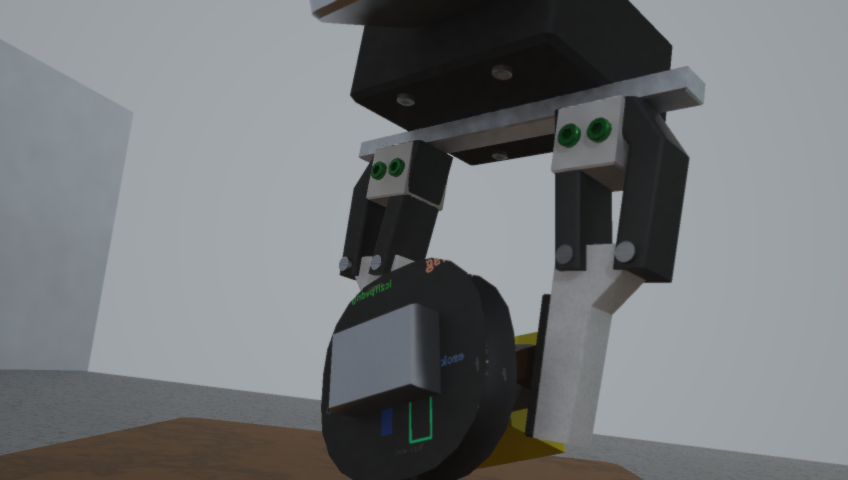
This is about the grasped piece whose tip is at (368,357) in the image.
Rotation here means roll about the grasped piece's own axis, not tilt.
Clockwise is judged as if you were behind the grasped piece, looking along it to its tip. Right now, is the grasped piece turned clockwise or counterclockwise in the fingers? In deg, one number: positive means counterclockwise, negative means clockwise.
-18

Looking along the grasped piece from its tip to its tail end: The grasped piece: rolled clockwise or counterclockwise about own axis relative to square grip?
counterclockwise

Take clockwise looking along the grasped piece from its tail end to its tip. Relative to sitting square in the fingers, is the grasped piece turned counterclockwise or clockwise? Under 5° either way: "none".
clockwise

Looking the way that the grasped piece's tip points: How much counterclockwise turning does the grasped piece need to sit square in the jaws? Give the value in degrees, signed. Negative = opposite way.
18
